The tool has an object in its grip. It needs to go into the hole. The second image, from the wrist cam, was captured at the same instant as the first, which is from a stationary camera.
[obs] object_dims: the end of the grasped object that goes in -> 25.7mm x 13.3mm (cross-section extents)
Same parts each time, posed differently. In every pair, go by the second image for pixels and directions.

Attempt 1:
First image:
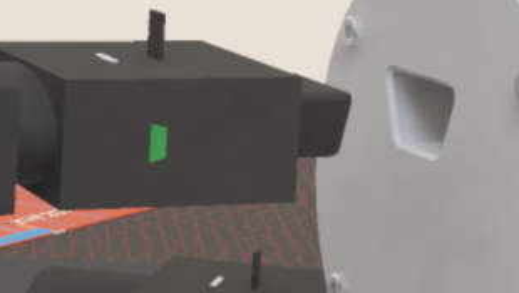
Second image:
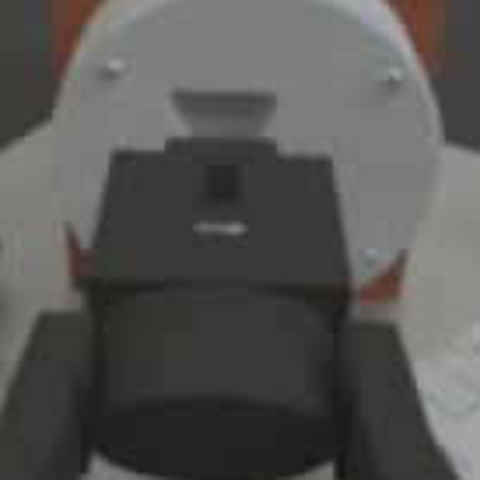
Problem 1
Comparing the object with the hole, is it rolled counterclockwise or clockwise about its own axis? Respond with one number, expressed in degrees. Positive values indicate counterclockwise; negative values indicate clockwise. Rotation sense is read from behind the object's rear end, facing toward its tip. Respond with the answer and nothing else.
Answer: 0
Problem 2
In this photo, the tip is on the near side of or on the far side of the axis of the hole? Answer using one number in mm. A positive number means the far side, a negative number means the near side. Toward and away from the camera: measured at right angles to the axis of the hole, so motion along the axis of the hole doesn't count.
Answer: 0.0
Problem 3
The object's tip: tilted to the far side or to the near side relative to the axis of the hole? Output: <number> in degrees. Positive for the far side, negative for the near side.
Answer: 0
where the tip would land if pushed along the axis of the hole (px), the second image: (222, 119)

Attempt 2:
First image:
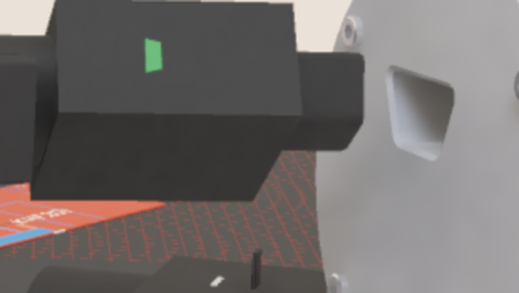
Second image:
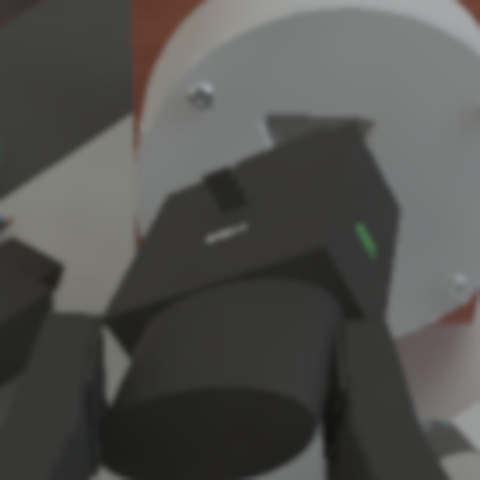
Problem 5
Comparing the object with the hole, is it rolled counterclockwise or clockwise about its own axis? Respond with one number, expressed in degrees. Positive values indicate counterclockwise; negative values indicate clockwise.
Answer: 32
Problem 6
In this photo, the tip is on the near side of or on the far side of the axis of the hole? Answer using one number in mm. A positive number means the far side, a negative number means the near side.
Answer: -1.7
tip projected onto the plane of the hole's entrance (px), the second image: (291, 141)

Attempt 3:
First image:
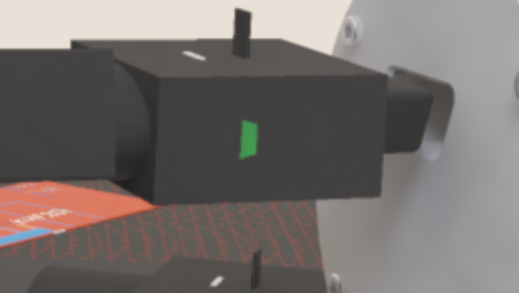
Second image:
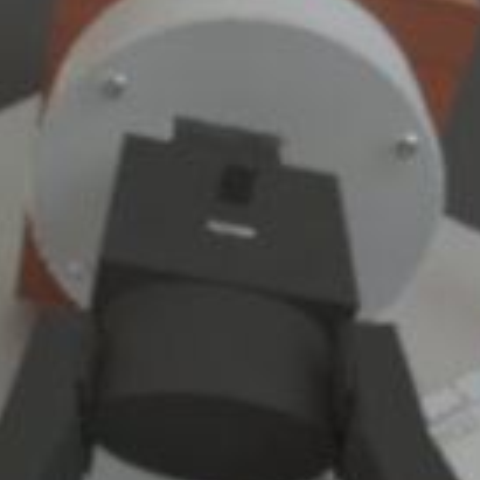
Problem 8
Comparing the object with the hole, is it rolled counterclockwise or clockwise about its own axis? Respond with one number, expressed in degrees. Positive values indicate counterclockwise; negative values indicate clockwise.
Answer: 0
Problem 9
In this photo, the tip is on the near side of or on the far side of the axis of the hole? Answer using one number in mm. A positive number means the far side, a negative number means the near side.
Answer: -0.3
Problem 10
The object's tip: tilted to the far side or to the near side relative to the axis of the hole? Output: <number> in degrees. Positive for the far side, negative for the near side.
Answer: 0
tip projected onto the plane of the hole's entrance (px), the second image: (221, 153)
